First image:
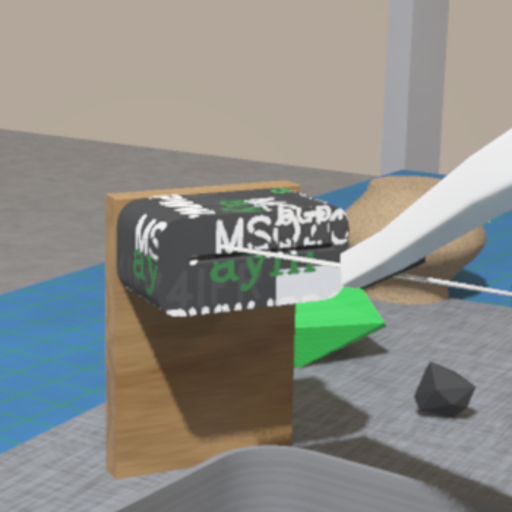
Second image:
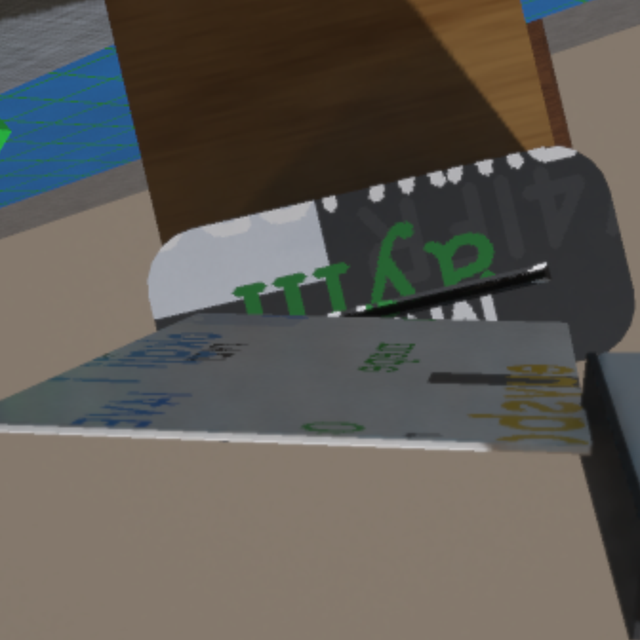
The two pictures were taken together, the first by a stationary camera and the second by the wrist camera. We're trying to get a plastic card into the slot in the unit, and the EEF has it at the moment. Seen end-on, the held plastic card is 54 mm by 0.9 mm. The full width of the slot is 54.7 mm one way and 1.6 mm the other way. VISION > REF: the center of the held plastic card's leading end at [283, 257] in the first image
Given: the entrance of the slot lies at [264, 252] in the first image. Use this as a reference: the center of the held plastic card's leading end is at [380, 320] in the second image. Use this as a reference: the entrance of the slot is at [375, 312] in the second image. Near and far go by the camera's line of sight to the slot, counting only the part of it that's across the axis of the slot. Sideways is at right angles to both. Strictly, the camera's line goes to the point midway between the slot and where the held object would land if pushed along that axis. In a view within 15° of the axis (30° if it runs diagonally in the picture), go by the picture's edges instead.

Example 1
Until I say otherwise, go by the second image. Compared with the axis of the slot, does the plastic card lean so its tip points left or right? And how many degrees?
8° right

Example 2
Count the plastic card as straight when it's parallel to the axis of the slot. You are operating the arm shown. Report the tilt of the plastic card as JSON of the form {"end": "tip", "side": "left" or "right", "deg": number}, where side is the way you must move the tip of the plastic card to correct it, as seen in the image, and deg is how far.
{"end": "tip", "side": "left", "deg": 8}
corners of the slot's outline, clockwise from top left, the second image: [207, 346], [540, 268], [542, 278], [209, 356]

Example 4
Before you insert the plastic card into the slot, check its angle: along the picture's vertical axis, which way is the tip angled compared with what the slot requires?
Up

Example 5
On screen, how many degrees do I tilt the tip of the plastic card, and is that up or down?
8°, down

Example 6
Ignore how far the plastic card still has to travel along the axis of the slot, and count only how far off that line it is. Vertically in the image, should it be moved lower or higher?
Higher

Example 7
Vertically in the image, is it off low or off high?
Low
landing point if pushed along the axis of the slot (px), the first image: [264, 248]
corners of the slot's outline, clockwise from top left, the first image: [193, 257], [331, 243], [331, 248], [193, 262]

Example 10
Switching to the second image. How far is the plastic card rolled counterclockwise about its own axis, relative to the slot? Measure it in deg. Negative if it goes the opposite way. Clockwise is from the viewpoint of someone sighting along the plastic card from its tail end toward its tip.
-14

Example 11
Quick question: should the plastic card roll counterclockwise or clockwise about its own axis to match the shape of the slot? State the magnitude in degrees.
14° counterclockwise
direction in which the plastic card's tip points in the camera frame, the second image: [0.13, -0.13, 0.98]
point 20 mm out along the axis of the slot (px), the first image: [292, 266]
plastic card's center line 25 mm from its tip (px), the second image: [357, 342]
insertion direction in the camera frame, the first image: [-0.40, -0.24, 0.89]
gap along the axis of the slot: 13.7 mm
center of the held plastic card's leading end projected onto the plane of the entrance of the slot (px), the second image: [377, 322]
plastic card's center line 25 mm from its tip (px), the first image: [332, 265]
